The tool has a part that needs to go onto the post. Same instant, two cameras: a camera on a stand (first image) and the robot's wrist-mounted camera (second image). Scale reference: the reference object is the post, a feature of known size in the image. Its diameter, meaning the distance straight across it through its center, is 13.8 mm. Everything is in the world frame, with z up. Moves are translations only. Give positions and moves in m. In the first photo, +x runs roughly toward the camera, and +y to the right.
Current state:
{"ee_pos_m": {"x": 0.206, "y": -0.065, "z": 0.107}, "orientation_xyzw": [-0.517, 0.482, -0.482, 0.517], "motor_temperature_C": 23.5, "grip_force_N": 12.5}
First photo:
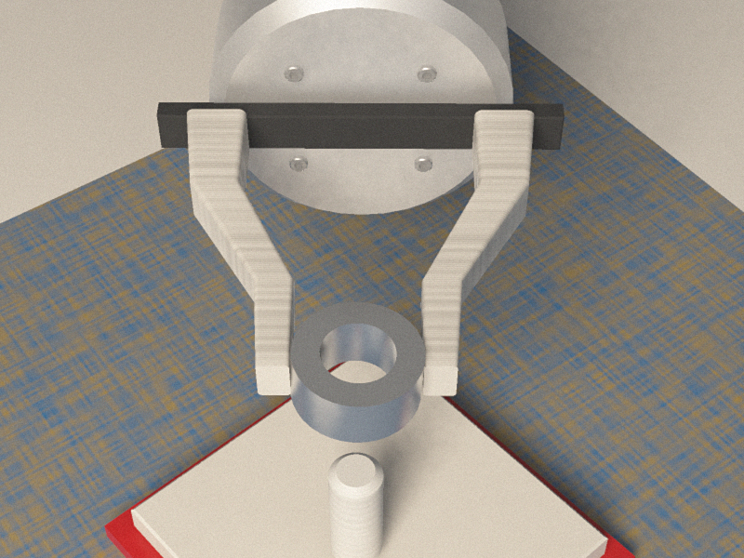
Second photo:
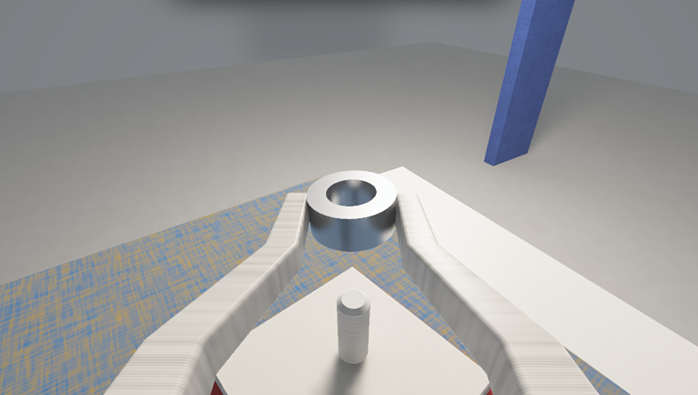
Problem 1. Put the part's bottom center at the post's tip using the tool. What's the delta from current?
{"x": -0.002, "y": -0.001, "z": -0.036}
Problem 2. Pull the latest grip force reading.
12.5 N
